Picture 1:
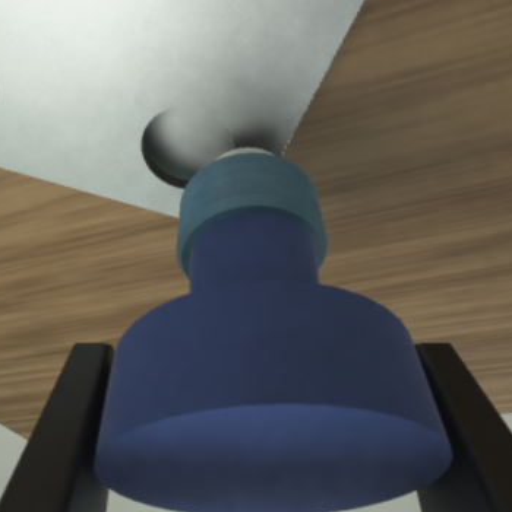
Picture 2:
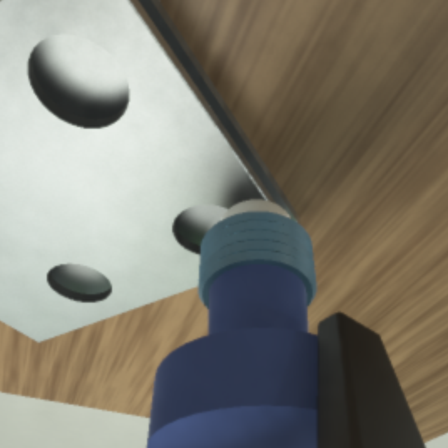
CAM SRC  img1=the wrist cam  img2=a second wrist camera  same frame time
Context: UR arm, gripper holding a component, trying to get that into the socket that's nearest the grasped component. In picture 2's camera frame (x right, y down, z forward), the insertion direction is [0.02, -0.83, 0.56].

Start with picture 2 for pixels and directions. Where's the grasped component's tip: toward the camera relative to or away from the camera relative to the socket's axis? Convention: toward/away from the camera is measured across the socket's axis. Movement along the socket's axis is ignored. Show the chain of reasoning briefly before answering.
Picture 2: tip at [255, 226], socket at [209, 231]
Picture 1: tip at [246, 184], socket at [188, 151]
Let g be the gap along the axis, d the offset away from picture 2's camera, and s the offset to the right in picture 2
s ≈ 15.5 mm
In picture 2 it looks -3.0 mm out along the axis: 0.72 g + 0.69 d - 0.04 s = -3.0
In picture 1 it looks 16.8 mm across the axis (right is positive): -0.67 d + 0.74 s = 16.8
Solving: g = 4.3 mm, d = -8.0 mm
So: Toward
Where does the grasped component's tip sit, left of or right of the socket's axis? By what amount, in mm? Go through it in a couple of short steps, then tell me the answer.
Tip at [255, 226], socket at [209, 231]
Gap along the axis ≈ 4.4 mm
Pushed straight in, it lands at [255, 217]
Its miss has a component of 46.0 px right
Scale that way ≈ 2.97 px/mm
Offset = 46.0 / 2.97 = 15.5 mm
So: 15.5 mm right
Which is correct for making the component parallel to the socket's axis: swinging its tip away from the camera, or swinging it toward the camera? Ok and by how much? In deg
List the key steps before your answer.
If it were straight, the component would be seen about 45° from end-on
It's seen about 44° from end-on
Its tail end leans 45 - 44 = 1° toward the camera, so its tip points away from the camera
So: 1° toward
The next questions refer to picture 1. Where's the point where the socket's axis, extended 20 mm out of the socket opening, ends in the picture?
[181, 198]
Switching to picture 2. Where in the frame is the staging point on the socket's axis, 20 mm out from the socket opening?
[205, 277]
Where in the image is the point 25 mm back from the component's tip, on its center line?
[257, 286]
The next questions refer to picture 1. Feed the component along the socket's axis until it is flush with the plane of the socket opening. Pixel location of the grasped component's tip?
[245, 175]
